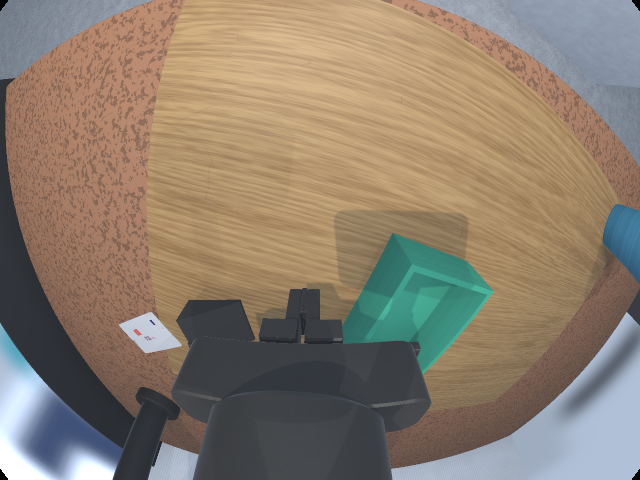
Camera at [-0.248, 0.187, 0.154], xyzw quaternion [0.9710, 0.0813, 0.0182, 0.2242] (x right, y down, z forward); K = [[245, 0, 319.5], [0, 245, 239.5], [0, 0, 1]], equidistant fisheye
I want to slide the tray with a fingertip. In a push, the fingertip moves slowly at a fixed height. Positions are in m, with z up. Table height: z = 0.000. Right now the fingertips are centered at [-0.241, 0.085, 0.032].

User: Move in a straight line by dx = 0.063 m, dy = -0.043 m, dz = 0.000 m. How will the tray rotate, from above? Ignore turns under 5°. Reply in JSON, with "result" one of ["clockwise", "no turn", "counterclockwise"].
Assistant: {"result": "counterclockwise"}

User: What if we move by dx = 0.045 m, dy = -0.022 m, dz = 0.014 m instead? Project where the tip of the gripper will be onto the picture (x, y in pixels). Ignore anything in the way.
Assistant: [366, 343]

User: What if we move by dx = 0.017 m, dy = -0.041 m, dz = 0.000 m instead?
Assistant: [320, 342]
